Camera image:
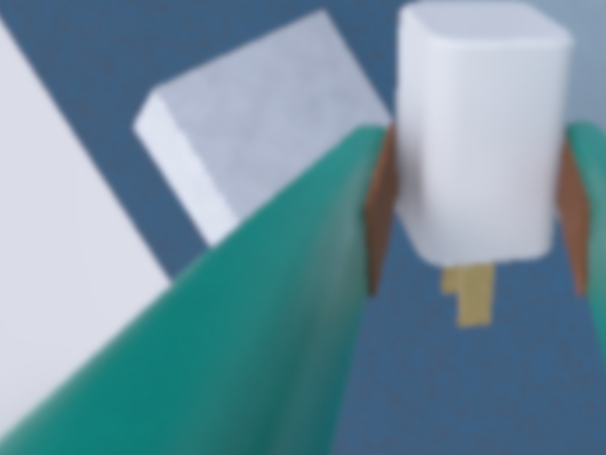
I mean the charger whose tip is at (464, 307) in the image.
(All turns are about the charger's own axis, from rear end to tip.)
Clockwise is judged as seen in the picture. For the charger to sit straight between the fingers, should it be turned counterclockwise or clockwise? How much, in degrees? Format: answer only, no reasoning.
clockwise, 17°
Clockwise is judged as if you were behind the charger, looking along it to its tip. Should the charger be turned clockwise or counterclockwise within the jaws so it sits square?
clockwise
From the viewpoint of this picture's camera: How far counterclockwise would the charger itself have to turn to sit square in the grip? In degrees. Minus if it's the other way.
-17
